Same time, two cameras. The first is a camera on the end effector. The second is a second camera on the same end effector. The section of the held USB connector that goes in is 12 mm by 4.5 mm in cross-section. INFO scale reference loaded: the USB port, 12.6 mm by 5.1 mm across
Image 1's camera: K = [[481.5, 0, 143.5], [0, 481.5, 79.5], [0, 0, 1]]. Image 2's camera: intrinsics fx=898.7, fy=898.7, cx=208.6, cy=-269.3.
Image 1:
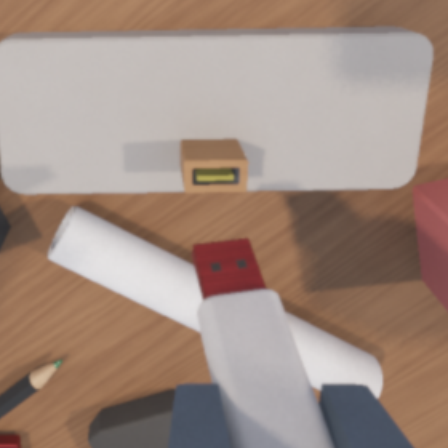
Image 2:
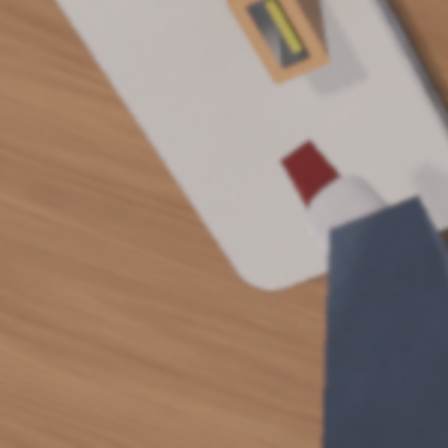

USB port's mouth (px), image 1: (216, 176)
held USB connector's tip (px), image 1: (219, 246)
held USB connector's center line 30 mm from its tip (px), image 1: (268, 410)
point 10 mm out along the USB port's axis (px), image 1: (221, 195)
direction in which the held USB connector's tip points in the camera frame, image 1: [-0.15, -0.63, 0.76]
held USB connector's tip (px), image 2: (316, 189)
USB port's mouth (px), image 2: (278, 32)
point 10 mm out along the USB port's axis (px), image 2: (282, 78)
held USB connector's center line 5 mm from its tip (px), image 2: (333, 210)
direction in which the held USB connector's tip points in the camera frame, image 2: [-0.27, 0.01, 0.96]
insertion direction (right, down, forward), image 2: [0.03, -0.31, 0.95]
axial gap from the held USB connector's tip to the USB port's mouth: 27.3 mm
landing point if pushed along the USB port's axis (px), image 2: (300, 42)
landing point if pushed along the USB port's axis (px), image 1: (204, 183)

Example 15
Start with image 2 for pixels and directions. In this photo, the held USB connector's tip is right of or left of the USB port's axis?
right

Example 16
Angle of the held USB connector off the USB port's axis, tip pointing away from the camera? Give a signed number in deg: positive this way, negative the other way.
17

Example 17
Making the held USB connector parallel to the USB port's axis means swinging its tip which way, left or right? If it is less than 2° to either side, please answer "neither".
right

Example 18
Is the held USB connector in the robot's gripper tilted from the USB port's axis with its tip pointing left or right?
left

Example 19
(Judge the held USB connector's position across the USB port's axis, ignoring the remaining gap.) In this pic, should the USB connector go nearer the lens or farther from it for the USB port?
Nearer

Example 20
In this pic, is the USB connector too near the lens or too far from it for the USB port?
Too far
